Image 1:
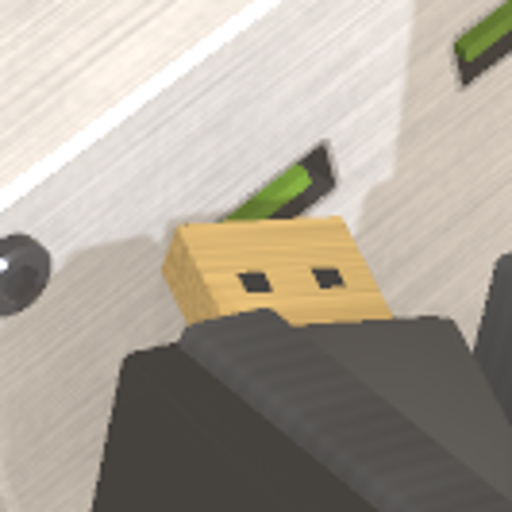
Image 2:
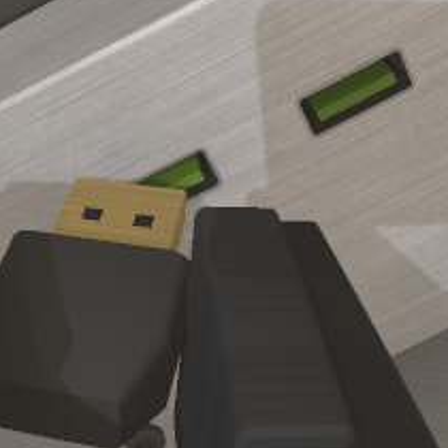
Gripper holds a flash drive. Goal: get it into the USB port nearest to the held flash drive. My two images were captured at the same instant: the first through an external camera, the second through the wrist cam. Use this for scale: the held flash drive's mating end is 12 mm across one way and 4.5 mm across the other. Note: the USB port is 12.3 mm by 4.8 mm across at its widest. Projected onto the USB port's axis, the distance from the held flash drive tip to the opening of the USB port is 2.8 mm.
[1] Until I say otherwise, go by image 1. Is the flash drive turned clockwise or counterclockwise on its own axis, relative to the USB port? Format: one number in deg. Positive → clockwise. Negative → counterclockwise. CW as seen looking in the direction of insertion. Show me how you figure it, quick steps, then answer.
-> Across its tip, its midline runs from [167, 246] to [333, 237]
Matched to the USB port, that would run from [165, 274] to [335, 209]
So it's rolled about 27° clockwise
Answer: 27
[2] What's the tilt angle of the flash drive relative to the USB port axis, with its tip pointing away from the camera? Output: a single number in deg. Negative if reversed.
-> 7
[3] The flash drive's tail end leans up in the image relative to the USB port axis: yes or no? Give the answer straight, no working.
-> No
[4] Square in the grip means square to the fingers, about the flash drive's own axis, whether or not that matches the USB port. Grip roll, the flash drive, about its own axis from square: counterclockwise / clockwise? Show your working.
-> Across its tip, its midline runs from [167, 246] to [333, 237]
Square in the fingers, that would run from [169, 240] to [330, 242]
So it's rolled about 5° counterclockwise
Answer: Counterclockwise
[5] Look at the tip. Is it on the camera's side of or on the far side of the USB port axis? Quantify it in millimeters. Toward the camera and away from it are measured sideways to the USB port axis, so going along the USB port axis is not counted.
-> Camera's side, 3.2 mm
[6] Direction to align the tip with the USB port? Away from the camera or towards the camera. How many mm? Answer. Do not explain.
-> Away, 3.2 mm
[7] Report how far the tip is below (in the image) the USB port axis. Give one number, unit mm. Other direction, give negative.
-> 1.7
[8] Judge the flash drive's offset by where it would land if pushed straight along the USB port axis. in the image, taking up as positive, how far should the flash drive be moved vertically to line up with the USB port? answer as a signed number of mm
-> +1.7 mm
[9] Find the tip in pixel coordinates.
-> [250, 241]
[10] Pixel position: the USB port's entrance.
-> [261, 217]
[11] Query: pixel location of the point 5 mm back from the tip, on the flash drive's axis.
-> [278, 296]
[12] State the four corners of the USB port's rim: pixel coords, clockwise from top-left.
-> [184, 248], [324, 141], [336, 186], [198, 293]
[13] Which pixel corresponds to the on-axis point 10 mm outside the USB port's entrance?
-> [360, 298]
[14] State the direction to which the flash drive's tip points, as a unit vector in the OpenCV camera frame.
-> [-0.45, -0.78, 0.43]
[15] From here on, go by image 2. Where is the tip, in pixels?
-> [131, 198]
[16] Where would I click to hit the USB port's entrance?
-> [161, 191]
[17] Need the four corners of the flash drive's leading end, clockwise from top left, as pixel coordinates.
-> [75, 175], [186, 189], [186, 221], [78, 207]
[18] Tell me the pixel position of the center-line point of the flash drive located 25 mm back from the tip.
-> [65, 379]
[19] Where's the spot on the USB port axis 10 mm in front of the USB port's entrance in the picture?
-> [171, 240]
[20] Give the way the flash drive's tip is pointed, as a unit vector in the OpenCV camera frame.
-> [0.28, -0.55, 0.78]
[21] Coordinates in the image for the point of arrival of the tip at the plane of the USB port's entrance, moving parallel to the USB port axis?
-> [129, 186]
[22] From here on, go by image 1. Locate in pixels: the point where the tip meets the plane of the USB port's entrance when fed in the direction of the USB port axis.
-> [223, 219]
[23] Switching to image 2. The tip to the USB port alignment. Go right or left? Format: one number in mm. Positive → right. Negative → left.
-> 3.3
